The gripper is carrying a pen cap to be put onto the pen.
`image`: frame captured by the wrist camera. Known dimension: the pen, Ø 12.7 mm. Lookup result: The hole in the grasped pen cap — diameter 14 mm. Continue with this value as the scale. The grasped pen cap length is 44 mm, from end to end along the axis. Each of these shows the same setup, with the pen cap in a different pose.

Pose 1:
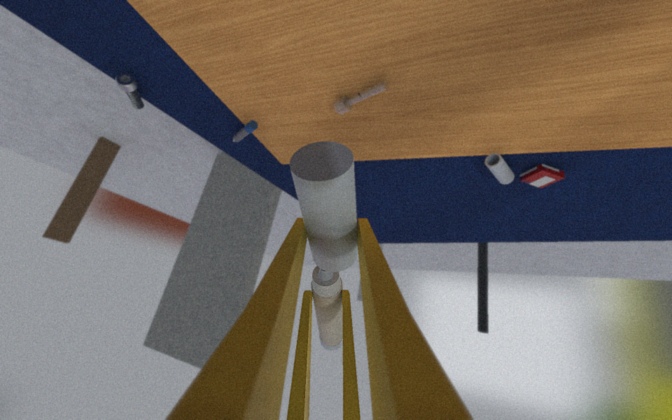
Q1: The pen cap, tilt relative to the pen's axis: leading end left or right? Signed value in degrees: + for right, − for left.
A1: 3

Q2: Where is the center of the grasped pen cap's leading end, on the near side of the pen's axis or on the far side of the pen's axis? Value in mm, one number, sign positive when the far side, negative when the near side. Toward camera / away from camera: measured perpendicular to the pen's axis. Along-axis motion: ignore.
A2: -0.7

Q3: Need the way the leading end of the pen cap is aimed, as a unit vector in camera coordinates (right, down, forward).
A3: [0.08, 0.68, 0.73]

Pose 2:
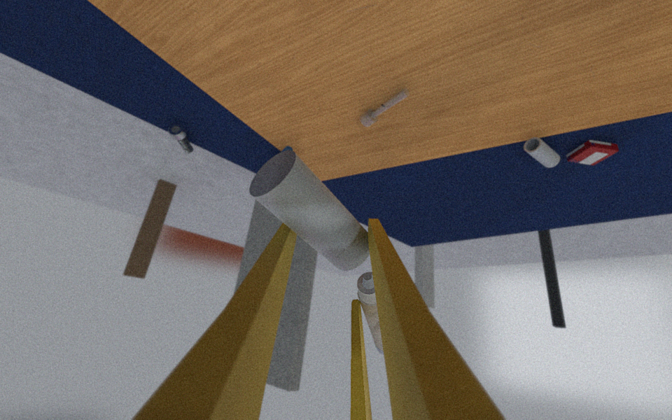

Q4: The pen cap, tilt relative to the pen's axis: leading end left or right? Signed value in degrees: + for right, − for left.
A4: 20

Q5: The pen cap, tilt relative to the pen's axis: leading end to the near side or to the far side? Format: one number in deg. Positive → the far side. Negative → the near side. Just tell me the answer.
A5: -4

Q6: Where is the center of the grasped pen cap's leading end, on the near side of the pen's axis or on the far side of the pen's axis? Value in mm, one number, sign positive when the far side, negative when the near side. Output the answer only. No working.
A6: -3.5

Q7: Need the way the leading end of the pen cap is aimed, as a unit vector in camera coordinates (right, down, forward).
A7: [0.55, 0.59, 0.59]

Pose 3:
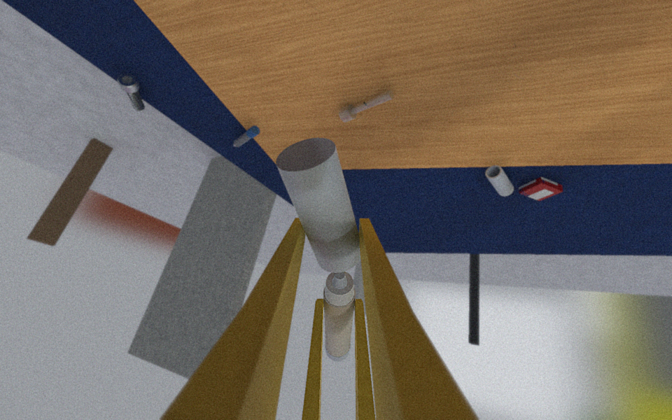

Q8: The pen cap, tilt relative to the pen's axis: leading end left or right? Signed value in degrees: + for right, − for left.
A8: 14

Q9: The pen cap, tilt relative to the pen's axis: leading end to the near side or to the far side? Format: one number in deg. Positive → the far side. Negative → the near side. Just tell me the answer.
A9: -5

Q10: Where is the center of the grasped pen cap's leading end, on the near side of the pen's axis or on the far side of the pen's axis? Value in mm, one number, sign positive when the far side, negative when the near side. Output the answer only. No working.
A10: 1.9

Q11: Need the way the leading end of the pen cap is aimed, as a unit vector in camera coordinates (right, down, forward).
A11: [0.22, 0.75, 0.63]

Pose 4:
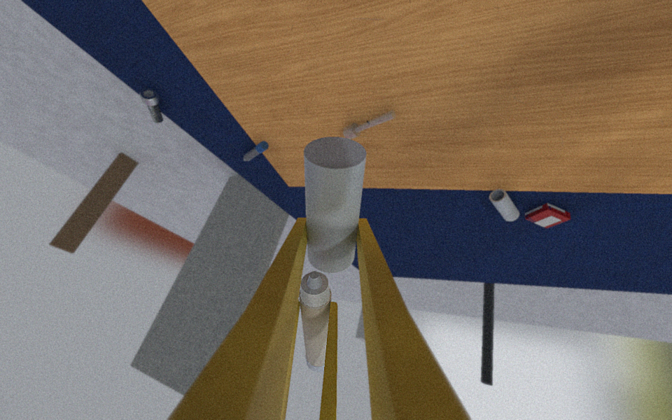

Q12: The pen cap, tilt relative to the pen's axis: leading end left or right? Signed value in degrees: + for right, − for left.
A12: -1

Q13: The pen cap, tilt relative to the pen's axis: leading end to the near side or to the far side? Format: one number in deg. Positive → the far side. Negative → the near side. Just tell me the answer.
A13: 0

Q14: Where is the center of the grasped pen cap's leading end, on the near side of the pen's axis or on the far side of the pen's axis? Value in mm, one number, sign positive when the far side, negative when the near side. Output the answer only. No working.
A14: 0.1

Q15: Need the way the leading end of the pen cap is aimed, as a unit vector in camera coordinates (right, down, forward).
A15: [-0.04, 0.76, 0.65]

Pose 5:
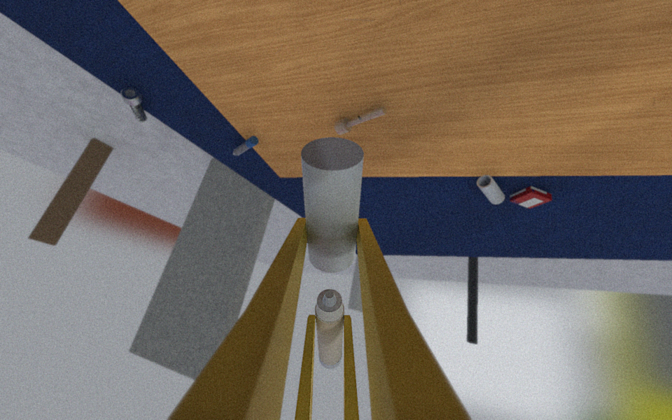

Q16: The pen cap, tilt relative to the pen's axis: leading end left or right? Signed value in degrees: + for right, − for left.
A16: 0

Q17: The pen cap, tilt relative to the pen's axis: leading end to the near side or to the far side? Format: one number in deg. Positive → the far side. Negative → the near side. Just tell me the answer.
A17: -4

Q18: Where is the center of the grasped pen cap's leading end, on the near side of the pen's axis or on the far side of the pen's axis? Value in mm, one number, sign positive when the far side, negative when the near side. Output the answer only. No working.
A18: 1.7

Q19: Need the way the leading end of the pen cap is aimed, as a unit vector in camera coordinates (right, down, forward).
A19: [-0.02, 0.75, 0.66]

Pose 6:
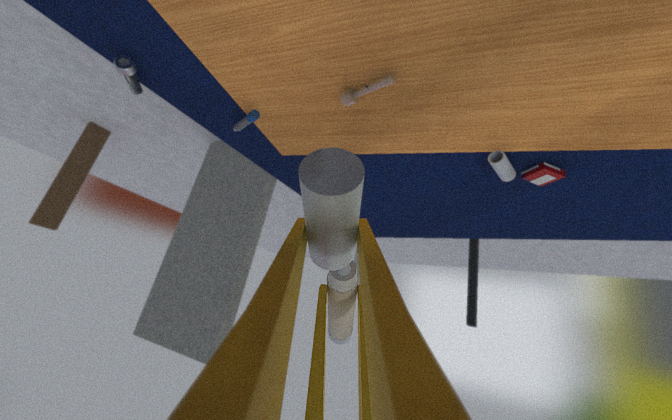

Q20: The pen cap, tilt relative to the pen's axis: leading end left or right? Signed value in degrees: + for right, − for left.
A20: 0

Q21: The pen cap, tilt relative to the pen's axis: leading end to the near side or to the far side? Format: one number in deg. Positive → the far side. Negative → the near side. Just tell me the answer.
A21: 6

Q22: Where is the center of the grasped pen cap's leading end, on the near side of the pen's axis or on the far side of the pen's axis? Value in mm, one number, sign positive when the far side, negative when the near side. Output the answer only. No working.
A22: 0.5

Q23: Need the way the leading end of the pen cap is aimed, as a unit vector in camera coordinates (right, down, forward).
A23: [-0.01, 0.59, 0.80]
